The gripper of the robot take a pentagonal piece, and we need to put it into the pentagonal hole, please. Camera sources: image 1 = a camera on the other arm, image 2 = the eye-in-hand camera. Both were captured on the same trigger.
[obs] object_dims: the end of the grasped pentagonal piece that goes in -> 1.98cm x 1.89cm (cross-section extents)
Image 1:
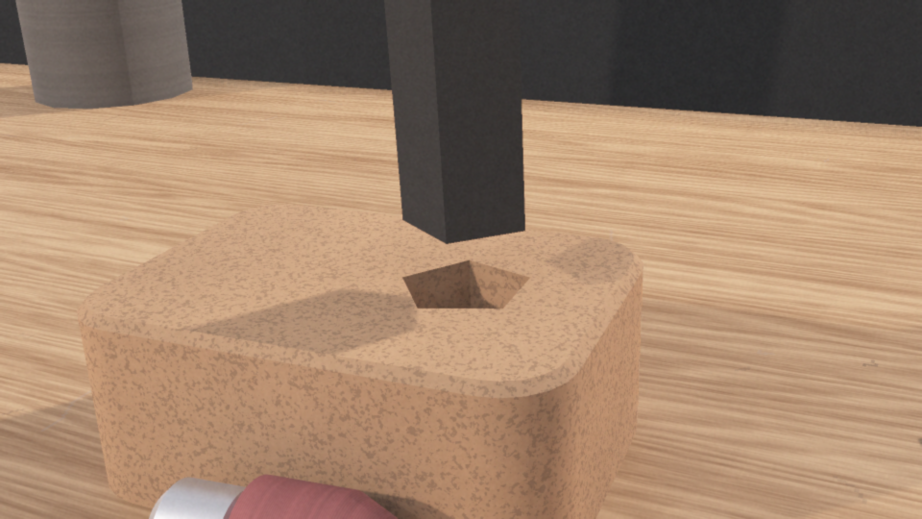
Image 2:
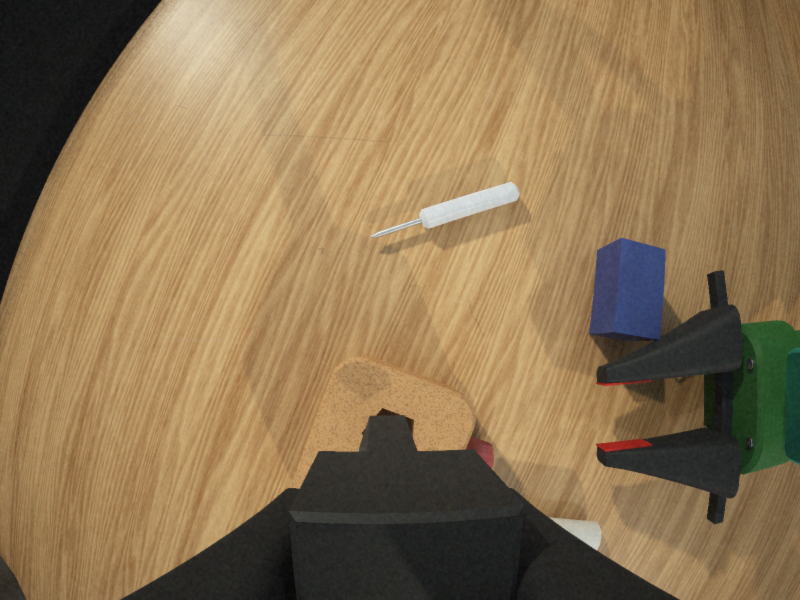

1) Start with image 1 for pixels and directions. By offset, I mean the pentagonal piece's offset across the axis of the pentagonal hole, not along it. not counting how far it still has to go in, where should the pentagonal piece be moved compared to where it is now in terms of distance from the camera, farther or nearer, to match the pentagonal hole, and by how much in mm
nearer, 0.7 mm

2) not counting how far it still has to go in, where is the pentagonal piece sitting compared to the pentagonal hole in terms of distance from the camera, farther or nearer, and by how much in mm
farther, 0.7 mm

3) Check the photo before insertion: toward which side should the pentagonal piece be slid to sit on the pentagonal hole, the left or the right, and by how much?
The left, 1.1 mm

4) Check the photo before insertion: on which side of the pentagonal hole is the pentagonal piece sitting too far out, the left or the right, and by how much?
The right, 1.1 mm

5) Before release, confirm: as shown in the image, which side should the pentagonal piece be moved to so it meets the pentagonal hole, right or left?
Left

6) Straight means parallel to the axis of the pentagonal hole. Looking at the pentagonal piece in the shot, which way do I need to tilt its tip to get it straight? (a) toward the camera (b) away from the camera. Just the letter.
a

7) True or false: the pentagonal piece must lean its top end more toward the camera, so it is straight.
False

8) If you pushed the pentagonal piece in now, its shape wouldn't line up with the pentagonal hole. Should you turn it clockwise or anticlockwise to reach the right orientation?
Turn it clockwise.

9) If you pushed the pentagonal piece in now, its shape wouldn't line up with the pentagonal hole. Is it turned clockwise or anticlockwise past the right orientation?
It's turned anticlockwise past it.
